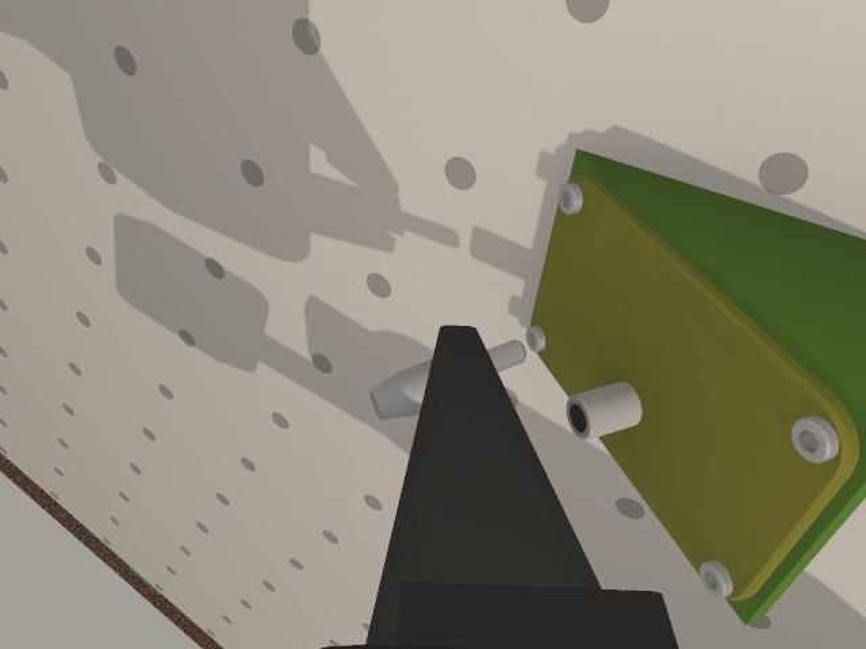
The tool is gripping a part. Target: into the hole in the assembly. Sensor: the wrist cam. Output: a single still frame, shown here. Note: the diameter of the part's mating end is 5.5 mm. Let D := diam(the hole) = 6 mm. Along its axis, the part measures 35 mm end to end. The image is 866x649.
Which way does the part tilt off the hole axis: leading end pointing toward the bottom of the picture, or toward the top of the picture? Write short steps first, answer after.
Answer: Leading end at (522, 349)
30 mm back along its center line: (396, 397)
If it were straight, that would be at (394, 381)
The difference has a component of 15.2 px toward the bottom of the picture
At about 4.84 px/mm, that's 15.2 / 4.84 = 3.1 mm
Its tail end leans asin(3.1 / 30) = 6° that way, so its leading end points toward the top of the picture
=> Up

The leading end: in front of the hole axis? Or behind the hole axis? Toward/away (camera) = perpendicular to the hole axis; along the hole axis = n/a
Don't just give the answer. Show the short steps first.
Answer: Leading end at (522, 349), hole at (577, 418)
Gap along the axis ≈ 1.4 mm
Pushed straight in, it lands at (527, 348)
Its miss has a component of 29.1 px away from the viewer
Scale that way ≈ 2.26 px/mm
Offset = 29.1 / 2.26 = 12.9 mm
=> Behind

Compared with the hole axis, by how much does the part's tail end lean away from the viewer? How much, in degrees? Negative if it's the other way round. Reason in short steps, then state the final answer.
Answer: If it were straight, the part would be seen about 63° from end-on
It's seen about 68° from end-on
Its tail end leans 68 - 63 = 5° away from the viewer, so its leading end points toward the viewer
=> 5

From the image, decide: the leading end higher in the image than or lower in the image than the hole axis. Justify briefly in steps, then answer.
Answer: Leading end at (522, 349), hole at (577, 418)
Gap along the axis ≈ 1.4 mm
Pushed straight in, it lands at (527, 348)
Its miss has a component of 80.1 px toward the top of the picture
Scale that way ≈ 4.78 px/mm
Offset = 80.1 / 4.78 = 16.8 mm
=> Higher

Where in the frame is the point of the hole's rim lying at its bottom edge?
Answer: (582, 432)

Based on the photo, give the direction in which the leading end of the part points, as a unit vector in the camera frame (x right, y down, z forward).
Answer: [0.91, -0.32, 0.27]
